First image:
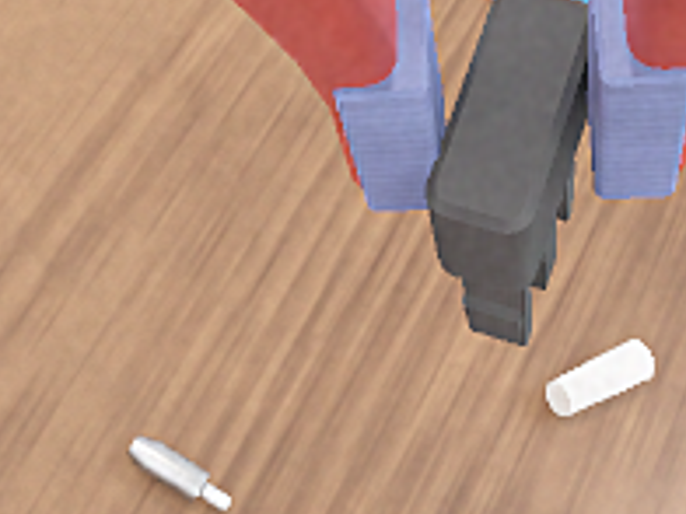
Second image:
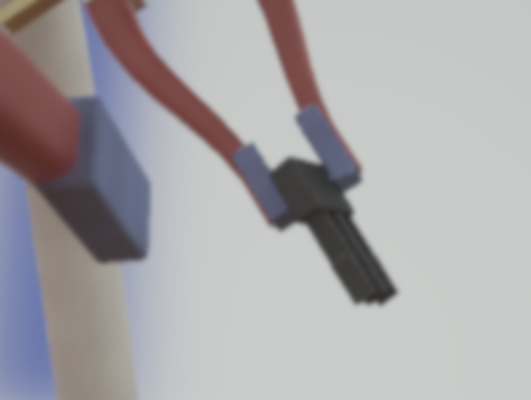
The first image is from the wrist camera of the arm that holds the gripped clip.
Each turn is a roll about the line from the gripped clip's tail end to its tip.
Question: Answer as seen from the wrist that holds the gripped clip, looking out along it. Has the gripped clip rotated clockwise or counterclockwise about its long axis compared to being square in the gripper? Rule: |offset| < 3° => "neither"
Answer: clockwise
